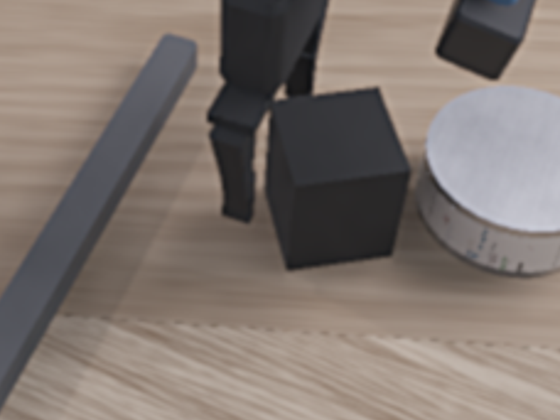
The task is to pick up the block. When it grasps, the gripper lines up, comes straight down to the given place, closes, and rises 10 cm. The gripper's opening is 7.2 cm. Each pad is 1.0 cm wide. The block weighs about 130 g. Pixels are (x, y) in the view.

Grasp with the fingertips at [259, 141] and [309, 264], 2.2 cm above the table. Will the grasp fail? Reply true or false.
false
